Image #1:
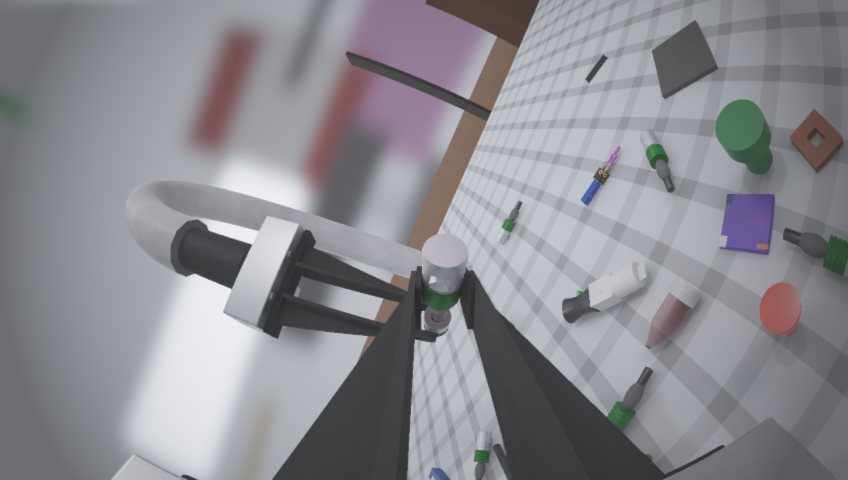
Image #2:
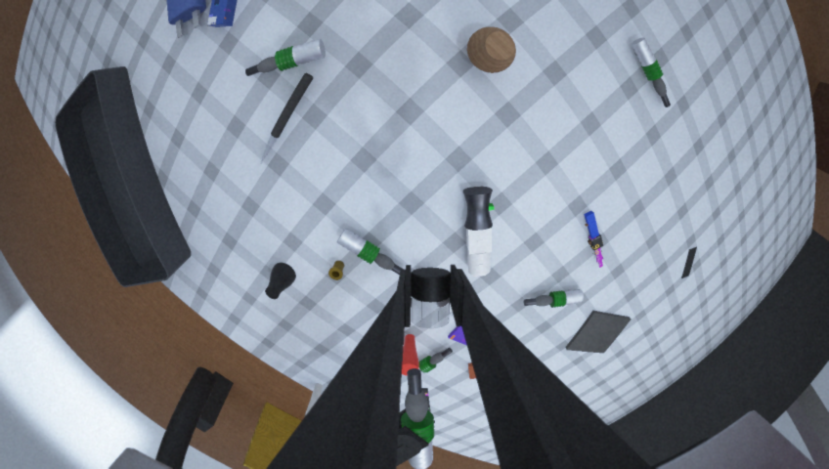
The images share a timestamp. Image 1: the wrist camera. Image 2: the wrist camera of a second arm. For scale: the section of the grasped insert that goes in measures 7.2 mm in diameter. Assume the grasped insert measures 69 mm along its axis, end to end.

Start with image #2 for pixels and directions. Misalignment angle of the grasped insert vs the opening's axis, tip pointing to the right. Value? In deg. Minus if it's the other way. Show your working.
Tip at [413, 371]
50 mm back along its center line: [419, 440]
If it were straight, that would be at [413, 439]
The difference has a component of 5.2 px to the right
At about 1.73 px/mm, that's 5.2 / 1.73 = 3.0 mm
Its rear end leans asin(3.0 / 50) = 3° that way, so its tip points to the left
Answer: -3
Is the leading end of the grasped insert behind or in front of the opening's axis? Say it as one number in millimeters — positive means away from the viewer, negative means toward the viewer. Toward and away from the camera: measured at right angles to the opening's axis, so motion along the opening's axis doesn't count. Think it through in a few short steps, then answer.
Image #2: tip at [413, 371], opening at [430, 321]
Image #1: tip at [438, 315], opening at [437, 316]
Let g be the gap along the axis, d the offset away from image #2's camera, and s the offset to the right in image #2
s ≈ -7.6 mm
In image #2 it looks 26.3 mm out along the axis: 0.92 g - 0.4 d - 0.01 s = 26.3
In image #1 it looks 0.3 mm across the axis (right is positive): 1.0 d + 0.05 s = 0.3
Solving: g = 28.8 mm, d = 0.7 mm
Answer: 0.7
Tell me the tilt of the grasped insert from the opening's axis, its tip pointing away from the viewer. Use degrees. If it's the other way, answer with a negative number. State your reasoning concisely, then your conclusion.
Tip at [413, 371]
50 mm back along its center line: [419, 440]
If it were straight, that would be at [413, 439]
The difference has a component of 0.8 px toward the viewer
At about 1.15 px/mm, that's 0.8 / 1.15 = 0.7 mm
Its rear end leans asin(0.7 / 50) = 1° that way, so its tip points away from the viewer
Answer: 1
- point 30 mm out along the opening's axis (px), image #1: [439, 301]
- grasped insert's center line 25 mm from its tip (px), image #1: [440, 297]
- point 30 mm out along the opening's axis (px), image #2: [428, 374]
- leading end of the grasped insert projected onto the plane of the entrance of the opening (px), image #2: [413, 320]
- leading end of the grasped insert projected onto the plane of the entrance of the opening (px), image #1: [436, 327]
